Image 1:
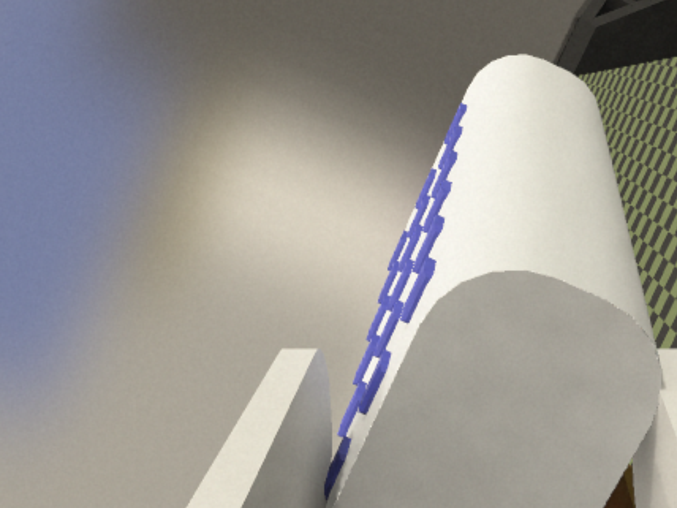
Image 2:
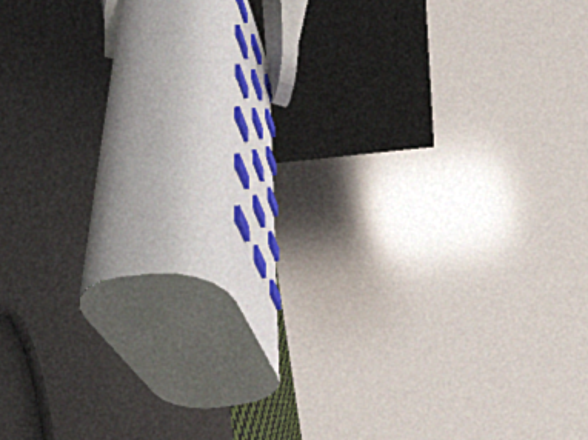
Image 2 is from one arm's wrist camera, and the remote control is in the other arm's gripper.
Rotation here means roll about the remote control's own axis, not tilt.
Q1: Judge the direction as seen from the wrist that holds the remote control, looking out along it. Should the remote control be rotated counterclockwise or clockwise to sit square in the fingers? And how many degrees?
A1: Counterclockwise, 25°
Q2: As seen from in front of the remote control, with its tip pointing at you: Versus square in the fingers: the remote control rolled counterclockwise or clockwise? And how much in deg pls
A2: Counterclockwise, 25°
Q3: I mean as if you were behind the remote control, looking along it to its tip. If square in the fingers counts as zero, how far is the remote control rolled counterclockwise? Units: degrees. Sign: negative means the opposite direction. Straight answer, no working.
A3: -25
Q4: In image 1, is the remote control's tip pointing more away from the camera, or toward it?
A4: Away
